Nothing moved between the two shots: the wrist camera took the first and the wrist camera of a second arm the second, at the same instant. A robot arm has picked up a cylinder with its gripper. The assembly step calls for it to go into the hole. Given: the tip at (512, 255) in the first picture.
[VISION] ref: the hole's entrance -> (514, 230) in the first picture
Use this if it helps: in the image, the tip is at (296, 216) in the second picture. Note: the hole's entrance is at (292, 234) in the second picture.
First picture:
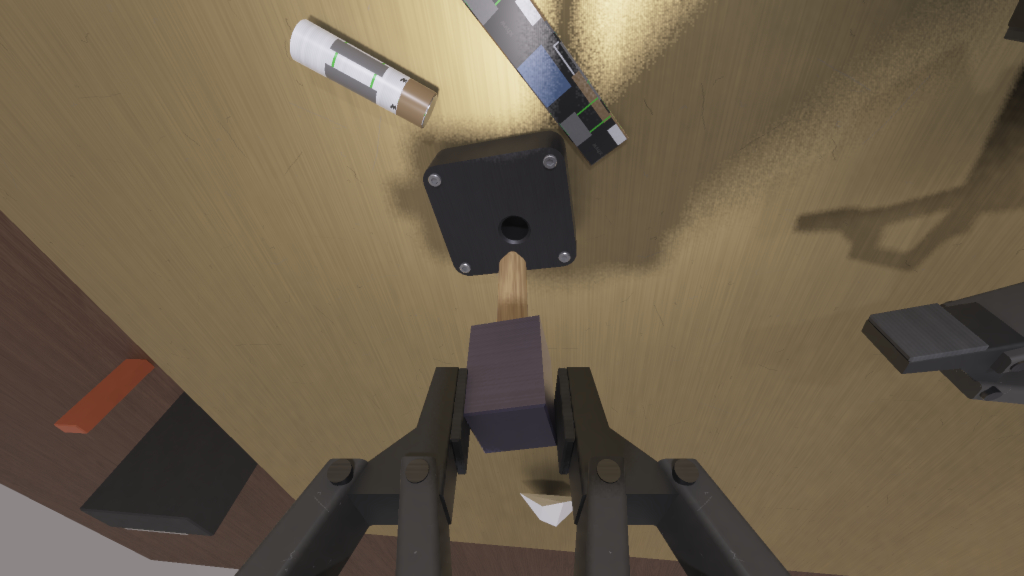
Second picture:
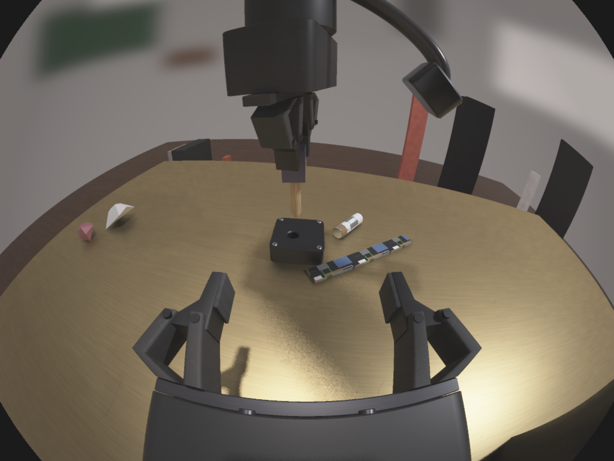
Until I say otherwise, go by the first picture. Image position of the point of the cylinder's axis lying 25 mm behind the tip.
(512, 301)

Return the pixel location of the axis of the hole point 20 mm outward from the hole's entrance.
(509, 257)

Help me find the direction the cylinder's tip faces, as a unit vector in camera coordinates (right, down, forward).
[0.00, -0.66, 0.75]

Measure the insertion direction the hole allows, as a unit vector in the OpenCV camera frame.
[0.11, -0.63, 0.77]

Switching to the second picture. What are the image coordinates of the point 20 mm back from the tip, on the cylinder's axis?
(295, 199)

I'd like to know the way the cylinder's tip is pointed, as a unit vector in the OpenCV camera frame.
[0.01, 0.76, 0.65]

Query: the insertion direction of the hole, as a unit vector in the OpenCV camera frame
[-0.06, 0.82, 0.57]

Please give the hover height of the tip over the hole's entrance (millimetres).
23.9 mm

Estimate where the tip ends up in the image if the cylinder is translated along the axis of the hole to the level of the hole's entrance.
(295, 236)

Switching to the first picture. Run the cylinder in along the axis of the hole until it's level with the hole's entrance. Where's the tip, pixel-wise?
(518, 223)

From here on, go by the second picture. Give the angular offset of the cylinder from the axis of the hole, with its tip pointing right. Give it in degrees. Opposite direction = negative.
4

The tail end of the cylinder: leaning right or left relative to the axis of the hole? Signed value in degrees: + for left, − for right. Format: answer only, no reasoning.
4

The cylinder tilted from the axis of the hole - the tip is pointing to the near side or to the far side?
far side

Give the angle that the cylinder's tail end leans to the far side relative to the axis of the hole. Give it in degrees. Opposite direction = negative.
-5

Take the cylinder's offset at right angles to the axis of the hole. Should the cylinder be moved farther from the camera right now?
Yes

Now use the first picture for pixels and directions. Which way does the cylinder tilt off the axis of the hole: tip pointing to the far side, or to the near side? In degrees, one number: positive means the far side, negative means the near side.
-1

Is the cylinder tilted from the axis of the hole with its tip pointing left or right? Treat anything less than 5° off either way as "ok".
left

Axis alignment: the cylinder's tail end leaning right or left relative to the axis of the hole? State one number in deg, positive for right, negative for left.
6
